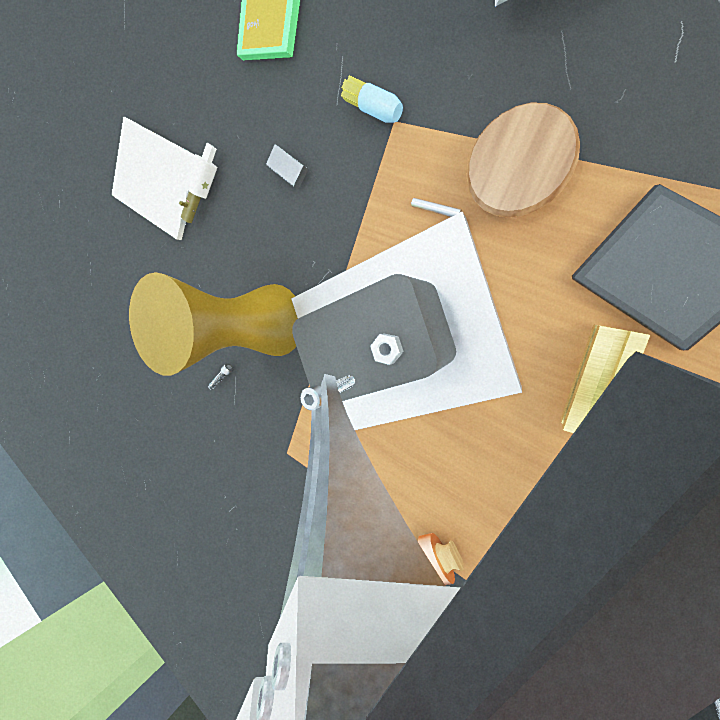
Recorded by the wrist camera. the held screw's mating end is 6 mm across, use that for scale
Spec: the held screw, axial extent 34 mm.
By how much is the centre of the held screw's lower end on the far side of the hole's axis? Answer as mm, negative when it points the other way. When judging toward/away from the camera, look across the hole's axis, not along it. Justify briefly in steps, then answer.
Tip at [350, 381], hole at [384, 349]
Gap along the axis ≈ 12.6 mm
Pushed straight in, it lands at [361, 376]
Its miss has a component of 30.0 px to the far side
Scale that way ≈ 1.75 px/mm
Offset = 30.0 / 1.75 = 17.1 mm
Final answer: 17.1
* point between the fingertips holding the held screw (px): [322, 392]
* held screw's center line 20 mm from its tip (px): [328, 391]
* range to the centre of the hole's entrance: 16.6 cm
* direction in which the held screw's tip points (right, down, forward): [0.44, -0.18, 0.88]
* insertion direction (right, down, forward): [0.45, -0.15, 0.88]
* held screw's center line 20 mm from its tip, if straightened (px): [327, 389]
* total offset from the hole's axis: 19.6 mm
